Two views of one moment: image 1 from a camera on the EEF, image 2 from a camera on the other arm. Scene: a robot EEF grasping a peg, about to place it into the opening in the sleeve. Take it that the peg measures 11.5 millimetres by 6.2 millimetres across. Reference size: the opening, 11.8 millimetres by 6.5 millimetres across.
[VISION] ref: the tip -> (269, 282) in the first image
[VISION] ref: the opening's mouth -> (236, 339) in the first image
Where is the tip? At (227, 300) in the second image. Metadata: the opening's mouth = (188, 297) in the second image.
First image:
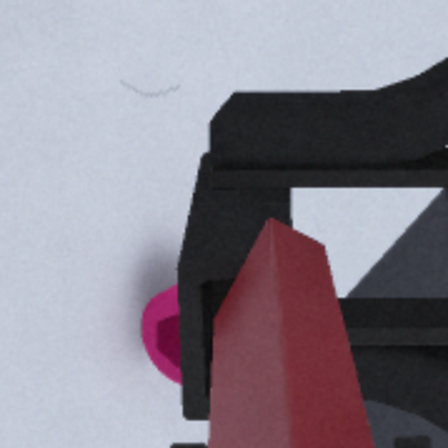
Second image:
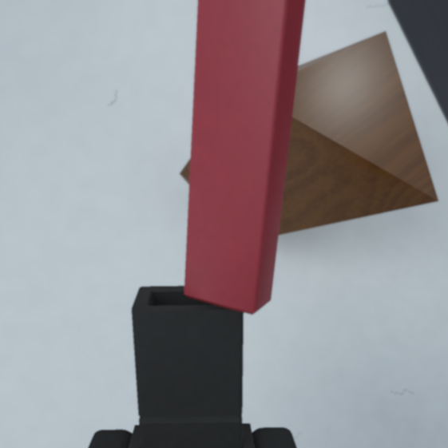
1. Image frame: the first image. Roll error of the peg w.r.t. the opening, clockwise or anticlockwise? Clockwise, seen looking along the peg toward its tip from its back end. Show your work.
Across its tip, its midline runs from (245, 270) to (293, 294)
Matched to the opening, that would run from (242, 283) to (296, 281)
So it's rolled about 30° clockwise
Final answer: Clockwise
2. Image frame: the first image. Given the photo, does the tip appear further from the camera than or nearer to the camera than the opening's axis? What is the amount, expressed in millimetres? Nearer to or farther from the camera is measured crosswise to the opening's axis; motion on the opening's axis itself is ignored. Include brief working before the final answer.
The first image: tip at (269, 282), opening at (236, 339)
The second image: tip at (227, 300), opening at (188, 297)
Let g be the gap along the axis, d the offset away from the first image's camera, and s the offset to the right in the first image
s ≈ 2.8 mm
In the first image it looks -5.5 mm out along the axis: 0.36 g + 0.93 d - 0.02 s = -5.5
In the second image it looks -0.7 mm out along the axis: 0.94 g + 0.04 d - 0.34 s = -0.7
Solving: g = 0.5 mm, d = -6.1 mm
Final answer: Nearer, 6.1 mm
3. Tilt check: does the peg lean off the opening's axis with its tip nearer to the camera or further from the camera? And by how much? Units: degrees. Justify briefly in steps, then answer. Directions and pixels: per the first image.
If it were straight, the peg would be seen about 19° from end-on
It's seen about 15° from end-on
Its back end leans 19 - 15 = 4° nearer to the camera, so its tip points further from the camera
Final answer: Further, 4°
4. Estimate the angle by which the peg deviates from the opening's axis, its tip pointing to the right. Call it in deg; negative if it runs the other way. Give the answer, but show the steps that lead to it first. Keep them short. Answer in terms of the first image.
Tip at (269, 282)
30 mm back along its center line: (278, 383)
If it were straight, that would be at (265, 411)
The difference has a component of 10.9 px to the right
At about 13.07 px/mm, that's 10.9 / 13.07 = 0.8 mm
Its back end leans asin(0.8 / 30) = 2° that way, so its tip points to the left
Final answer: -2
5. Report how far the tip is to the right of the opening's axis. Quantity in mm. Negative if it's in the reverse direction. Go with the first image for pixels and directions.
2.8
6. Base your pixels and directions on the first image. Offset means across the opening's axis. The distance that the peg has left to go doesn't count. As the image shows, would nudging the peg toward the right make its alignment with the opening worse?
Yes
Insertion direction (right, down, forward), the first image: [-0.07, -0.15, 0.99]
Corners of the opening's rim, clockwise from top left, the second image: (151, 290), (225, 289), (227, 304), (147, 305)
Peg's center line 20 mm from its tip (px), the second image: (238, 160)
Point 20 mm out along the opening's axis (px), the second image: (184, 163)
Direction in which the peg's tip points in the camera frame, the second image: [-0.06, 0.93, 0.36]
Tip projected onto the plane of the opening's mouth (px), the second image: (227, 304)
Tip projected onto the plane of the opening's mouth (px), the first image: (269, 280)
